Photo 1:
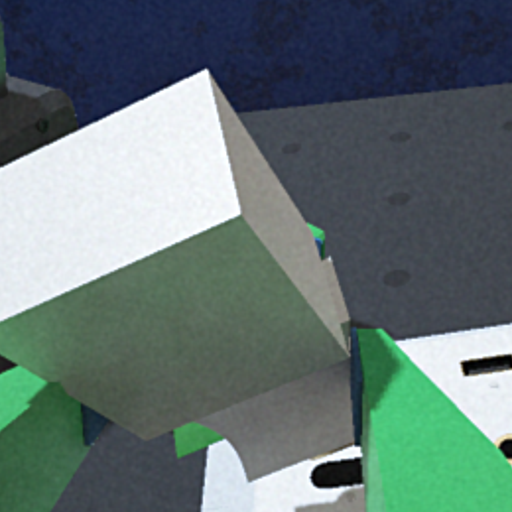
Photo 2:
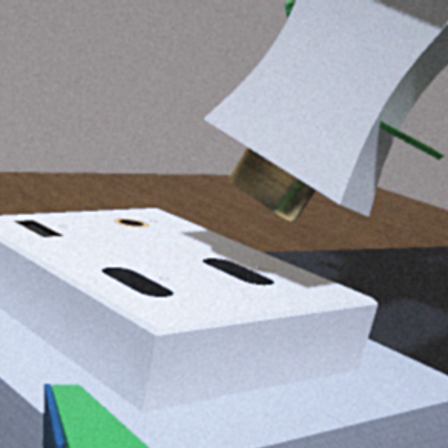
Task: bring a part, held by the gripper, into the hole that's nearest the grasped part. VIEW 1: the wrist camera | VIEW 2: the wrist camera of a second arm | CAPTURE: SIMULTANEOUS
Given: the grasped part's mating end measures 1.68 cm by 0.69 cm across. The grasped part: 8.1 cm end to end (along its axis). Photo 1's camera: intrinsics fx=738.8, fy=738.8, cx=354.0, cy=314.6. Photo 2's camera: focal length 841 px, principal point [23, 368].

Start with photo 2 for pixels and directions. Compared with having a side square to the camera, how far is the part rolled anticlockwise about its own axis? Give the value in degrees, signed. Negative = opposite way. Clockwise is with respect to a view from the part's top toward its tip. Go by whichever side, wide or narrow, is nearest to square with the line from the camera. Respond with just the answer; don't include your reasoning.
-32.3
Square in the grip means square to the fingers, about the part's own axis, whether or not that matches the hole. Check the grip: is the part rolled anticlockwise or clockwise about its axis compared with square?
Anticlockwise
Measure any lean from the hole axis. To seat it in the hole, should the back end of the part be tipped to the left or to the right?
left
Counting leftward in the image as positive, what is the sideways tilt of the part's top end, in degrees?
-20.5°
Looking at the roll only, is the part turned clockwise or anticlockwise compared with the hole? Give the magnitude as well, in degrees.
7.3° anticlockwise
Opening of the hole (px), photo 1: [349, 472]
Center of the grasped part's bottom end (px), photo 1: [336, 436]
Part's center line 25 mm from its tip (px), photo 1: [288, 388]
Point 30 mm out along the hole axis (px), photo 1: [325, 376]
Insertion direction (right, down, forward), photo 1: [0.14, 0.74, 0.66]
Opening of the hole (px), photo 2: [237, 271]
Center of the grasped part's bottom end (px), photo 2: [260, 200]
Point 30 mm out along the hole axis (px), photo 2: [270, 116]
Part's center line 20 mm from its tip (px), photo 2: [321, 104]
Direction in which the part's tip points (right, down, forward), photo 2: [-0.45, 0.80, 0.39]
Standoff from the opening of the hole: 14.3 mm
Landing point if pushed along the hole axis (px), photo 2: [245, 271]
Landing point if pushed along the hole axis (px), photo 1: [347, 478]
